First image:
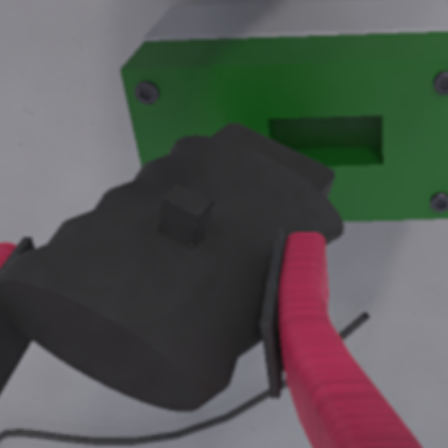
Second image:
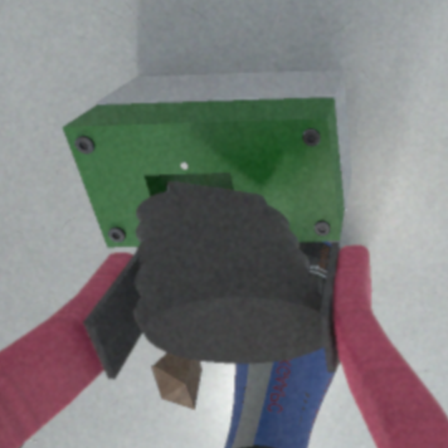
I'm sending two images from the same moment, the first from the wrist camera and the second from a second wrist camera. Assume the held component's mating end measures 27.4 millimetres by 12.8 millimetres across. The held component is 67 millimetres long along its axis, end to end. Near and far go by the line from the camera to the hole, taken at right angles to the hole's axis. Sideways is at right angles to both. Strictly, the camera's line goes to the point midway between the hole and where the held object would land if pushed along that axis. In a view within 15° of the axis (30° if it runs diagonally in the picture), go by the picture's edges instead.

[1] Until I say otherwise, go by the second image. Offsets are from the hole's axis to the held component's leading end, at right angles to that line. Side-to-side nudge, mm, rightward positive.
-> -7 mm
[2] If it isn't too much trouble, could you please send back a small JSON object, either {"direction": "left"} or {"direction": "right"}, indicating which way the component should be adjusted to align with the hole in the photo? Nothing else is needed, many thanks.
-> {"direction": "left"}
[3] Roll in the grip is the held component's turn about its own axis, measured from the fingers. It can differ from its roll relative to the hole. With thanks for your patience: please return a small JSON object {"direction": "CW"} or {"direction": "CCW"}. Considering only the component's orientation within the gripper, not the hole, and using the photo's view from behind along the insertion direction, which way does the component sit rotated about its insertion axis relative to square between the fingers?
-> {"direction": "CW"}
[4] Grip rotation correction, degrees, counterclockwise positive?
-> +20°
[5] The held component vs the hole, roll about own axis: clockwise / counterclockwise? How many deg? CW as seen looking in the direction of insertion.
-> Clockwise, 20°
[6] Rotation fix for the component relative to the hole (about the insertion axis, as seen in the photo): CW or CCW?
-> CCW
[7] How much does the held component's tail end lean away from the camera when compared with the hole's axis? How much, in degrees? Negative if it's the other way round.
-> -15
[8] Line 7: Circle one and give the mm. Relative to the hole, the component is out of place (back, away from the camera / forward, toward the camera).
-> Forward, toward the camera, 7 mm
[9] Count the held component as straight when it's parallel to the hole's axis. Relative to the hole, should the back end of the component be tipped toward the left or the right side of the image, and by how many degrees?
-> Toward the left side, 16 degrees
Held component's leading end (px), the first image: (280, 166)
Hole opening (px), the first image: (326, 142)
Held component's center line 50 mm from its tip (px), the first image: (156, 286)
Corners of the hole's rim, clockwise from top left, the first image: (267, 118), (382, 115), (383, 164), (272, 168)
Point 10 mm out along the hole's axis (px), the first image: (325, 159)
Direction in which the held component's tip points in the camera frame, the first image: [0.35, -0.53, 0.77]
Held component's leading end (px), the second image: (213, 204)
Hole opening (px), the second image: (191, 192)
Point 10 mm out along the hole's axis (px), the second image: (181, 206)
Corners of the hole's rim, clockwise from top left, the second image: (143, 175), (230, 172), (238, 209), (154, 211)
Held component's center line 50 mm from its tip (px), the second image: (236, 289)
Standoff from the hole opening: 11 mm
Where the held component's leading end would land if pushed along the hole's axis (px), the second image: (223, 189)
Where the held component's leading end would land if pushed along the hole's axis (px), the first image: (284, 146)
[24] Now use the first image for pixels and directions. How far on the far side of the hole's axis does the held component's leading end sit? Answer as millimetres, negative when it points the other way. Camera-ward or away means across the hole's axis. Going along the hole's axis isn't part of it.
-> 3
